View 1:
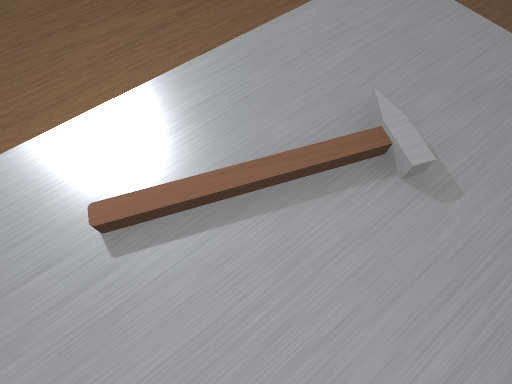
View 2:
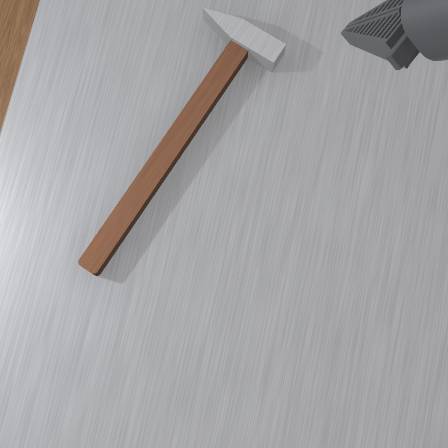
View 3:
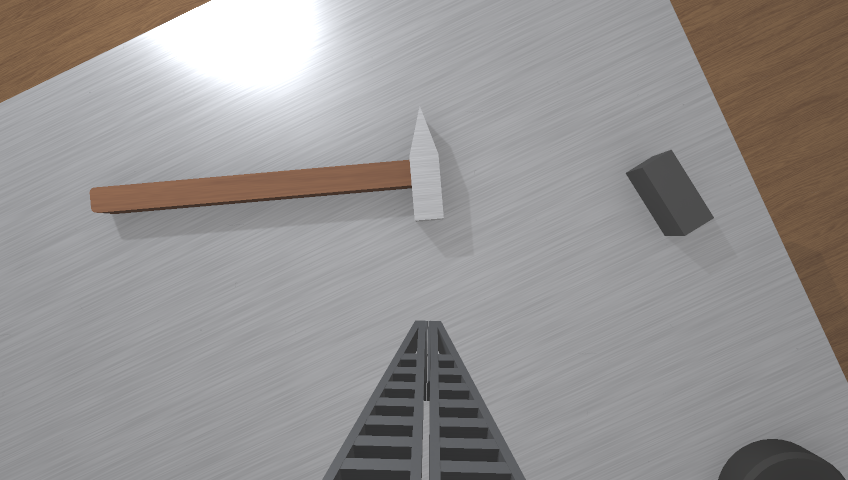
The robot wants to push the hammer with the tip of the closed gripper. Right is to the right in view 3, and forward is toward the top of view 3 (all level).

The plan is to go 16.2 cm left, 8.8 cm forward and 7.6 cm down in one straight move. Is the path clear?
Yes
